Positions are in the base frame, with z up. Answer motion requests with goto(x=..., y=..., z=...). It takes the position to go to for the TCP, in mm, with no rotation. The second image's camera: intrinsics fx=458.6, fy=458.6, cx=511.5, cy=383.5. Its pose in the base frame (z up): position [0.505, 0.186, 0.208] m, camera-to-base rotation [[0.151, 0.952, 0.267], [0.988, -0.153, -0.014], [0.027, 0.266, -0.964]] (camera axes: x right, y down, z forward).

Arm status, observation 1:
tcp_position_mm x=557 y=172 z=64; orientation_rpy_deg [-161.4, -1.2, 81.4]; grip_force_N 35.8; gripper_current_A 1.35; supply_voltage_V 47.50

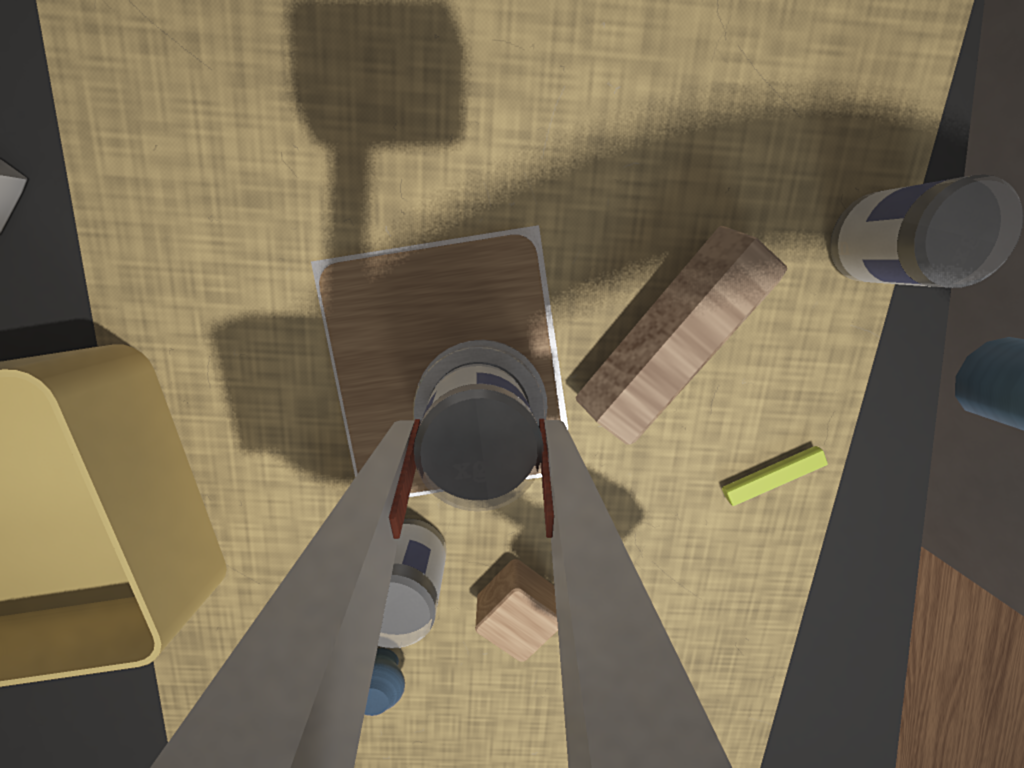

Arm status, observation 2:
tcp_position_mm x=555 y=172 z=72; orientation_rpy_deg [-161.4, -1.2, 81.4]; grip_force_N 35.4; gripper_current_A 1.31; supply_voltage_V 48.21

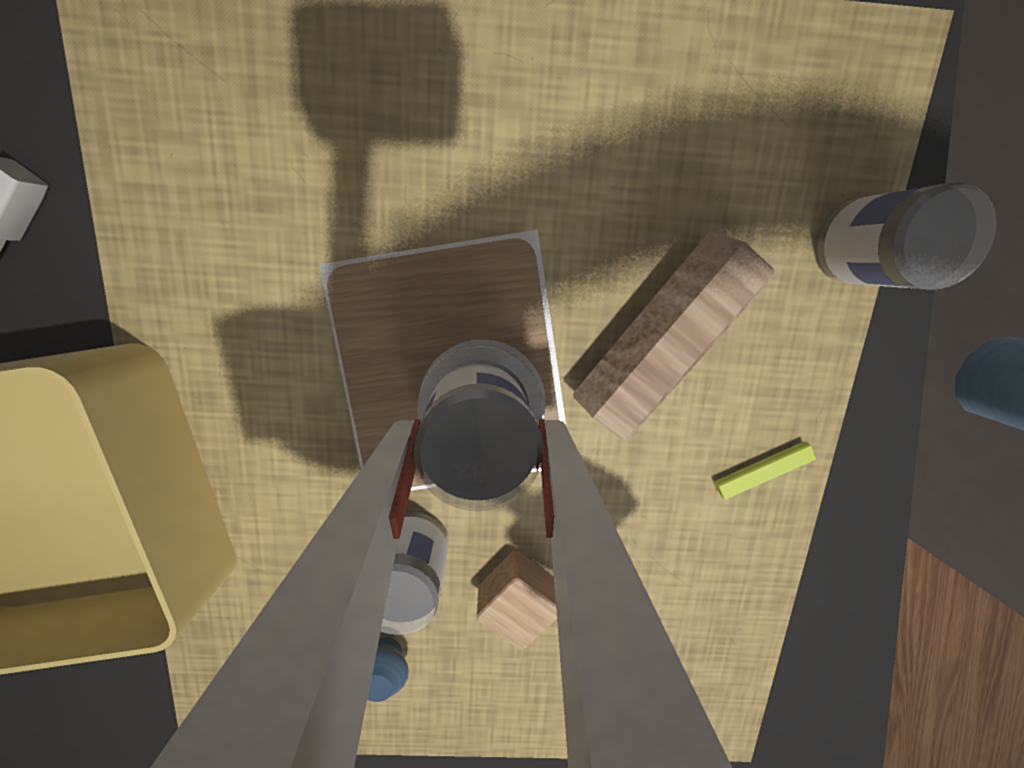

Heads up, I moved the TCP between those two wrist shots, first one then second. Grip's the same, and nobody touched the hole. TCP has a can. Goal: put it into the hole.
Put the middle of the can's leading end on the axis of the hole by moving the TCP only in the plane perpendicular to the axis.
goto(x=557, y=172, z=72)

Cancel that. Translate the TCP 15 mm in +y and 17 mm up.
goto(x=555, y=187, z=89)

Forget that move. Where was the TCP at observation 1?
x=557 y=172 z=64

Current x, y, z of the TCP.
x=555 y=172 z=72
